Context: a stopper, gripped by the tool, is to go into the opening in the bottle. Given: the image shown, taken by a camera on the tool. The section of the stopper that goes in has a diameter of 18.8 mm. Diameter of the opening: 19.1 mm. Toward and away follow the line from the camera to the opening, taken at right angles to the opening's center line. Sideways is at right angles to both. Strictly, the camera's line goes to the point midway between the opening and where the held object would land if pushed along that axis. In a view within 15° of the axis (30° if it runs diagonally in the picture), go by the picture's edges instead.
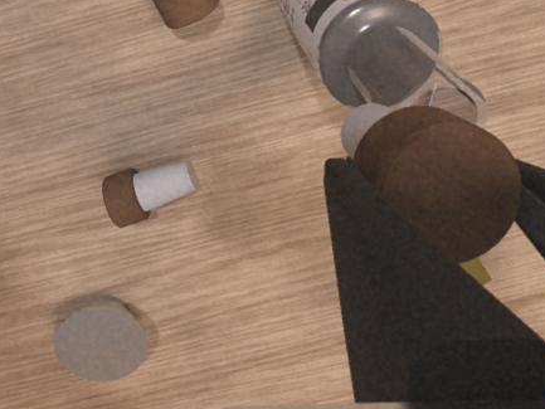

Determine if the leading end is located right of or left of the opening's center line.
left

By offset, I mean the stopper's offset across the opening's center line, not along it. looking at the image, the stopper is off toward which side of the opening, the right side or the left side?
the left side

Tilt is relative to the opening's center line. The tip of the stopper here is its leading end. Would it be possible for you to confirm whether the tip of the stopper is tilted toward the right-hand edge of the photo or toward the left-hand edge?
It is tilted toward the left-hand edge.

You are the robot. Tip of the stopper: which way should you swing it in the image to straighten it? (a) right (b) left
a

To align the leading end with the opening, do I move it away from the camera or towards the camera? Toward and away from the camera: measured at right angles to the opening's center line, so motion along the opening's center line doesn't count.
away

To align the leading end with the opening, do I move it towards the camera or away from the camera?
away

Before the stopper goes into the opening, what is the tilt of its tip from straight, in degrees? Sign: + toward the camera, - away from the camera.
-10.0°

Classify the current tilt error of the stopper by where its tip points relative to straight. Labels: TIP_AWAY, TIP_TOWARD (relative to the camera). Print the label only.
TIP_AWAY
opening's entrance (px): (440, 121)
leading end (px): (370, 133)
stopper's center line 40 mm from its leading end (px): (444, 191)
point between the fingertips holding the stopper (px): (414, 169)
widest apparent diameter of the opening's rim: 77 px
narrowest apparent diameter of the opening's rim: 63 px
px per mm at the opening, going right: 4.0
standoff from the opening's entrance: 6.9 mm
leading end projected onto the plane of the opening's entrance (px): (362, 120)
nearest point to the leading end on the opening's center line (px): (452, 134)
